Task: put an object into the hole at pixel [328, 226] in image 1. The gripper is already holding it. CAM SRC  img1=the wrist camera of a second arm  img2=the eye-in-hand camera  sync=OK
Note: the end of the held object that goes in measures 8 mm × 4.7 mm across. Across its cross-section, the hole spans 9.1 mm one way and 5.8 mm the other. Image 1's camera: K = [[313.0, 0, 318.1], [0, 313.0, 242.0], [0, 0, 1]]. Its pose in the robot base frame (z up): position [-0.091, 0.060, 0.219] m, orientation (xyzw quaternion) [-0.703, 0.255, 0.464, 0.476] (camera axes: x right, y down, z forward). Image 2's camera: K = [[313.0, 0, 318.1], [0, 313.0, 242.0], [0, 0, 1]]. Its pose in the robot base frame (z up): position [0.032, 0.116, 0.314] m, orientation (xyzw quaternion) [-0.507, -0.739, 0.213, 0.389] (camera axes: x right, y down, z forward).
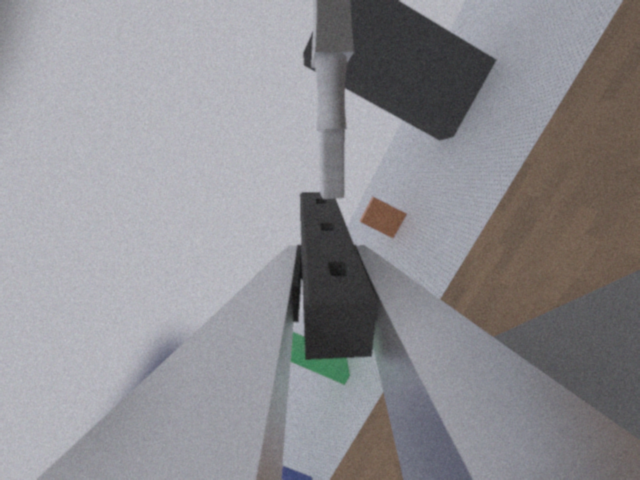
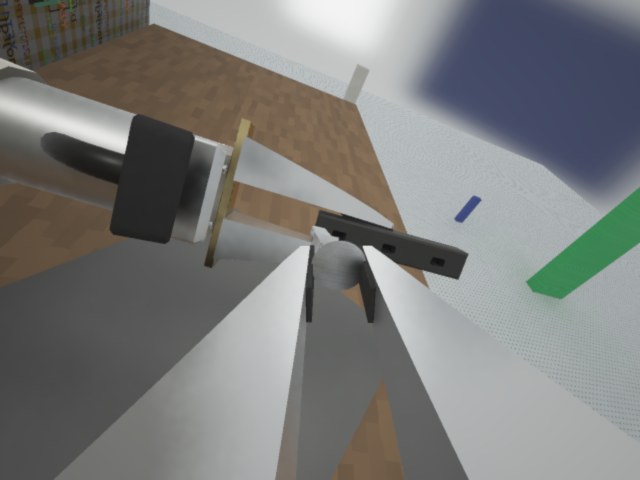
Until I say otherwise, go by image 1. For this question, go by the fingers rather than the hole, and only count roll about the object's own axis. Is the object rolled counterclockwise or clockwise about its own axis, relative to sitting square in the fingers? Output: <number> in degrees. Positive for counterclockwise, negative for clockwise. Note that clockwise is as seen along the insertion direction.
-15
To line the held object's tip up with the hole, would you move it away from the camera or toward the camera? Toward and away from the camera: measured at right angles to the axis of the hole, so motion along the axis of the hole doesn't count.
away
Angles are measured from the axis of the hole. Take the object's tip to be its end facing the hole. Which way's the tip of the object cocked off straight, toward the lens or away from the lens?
Toward
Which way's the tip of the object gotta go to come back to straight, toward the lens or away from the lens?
Away
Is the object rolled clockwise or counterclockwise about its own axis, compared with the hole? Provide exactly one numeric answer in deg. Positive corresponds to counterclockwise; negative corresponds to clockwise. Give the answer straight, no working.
1
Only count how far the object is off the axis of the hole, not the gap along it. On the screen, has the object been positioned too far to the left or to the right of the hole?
It has been positioned too far to the right.
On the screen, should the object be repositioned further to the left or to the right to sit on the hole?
It should be repositioned further to the left.
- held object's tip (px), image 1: (331, 195)
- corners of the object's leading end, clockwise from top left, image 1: (319, 193), (339, 192), (345, 198), (322, 199)
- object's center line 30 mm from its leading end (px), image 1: (330, 40)
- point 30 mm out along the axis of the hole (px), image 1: (329, 148)
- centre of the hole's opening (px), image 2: (388, 249)
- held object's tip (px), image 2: (318, 231)
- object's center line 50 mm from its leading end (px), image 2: (332, 255)
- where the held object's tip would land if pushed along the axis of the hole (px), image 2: (318, 223)
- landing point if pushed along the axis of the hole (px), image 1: (329, 297)
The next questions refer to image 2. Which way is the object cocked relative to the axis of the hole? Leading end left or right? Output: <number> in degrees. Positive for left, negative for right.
7
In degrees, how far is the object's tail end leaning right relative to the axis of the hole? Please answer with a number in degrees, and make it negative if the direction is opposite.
7
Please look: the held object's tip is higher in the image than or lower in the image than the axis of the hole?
higher
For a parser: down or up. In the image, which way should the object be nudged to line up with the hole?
down
